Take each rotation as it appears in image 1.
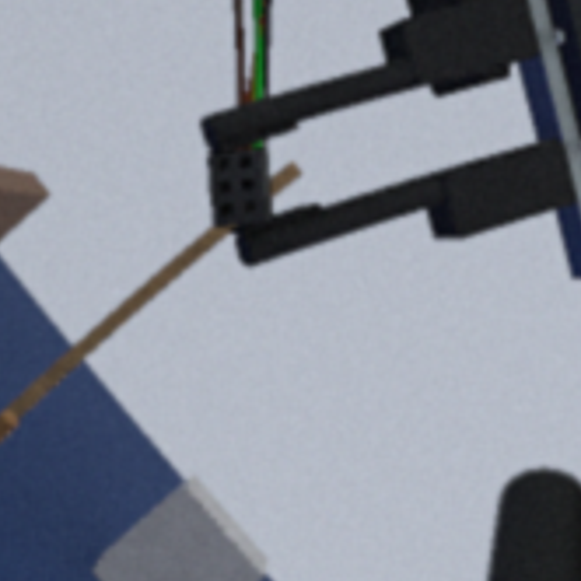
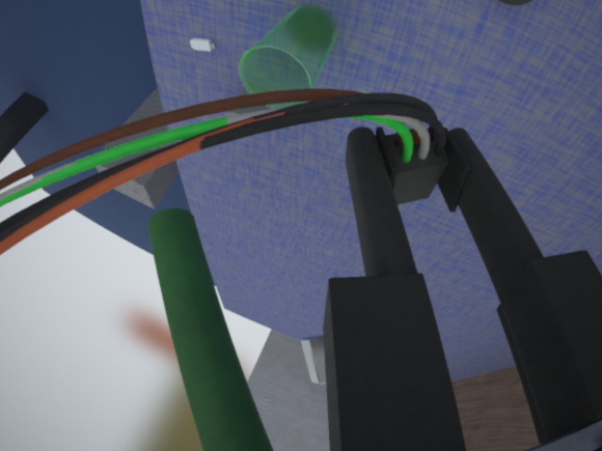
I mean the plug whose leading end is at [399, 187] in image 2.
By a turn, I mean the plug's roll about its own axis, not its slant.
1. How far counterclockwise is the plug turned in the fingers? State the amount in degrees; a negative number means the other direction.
-11
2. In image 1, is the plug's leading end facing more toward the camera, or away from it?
Toward
